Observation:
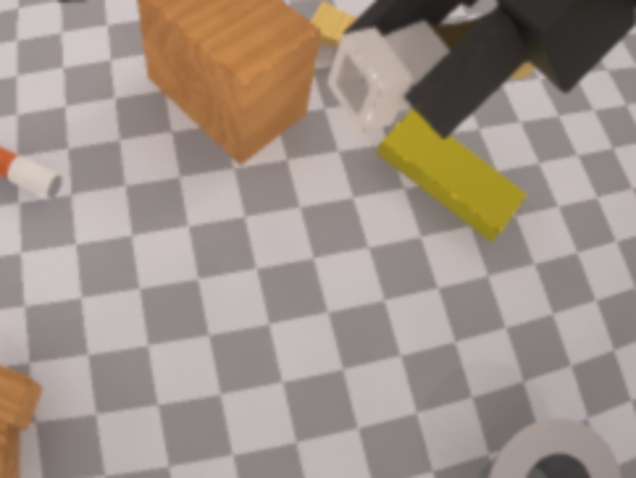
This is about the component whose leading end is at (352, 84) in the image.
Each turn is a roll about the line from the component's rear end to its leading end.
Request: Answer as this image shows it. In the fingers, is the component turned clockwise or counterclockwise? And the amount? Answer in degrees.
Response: clockwise, 10°
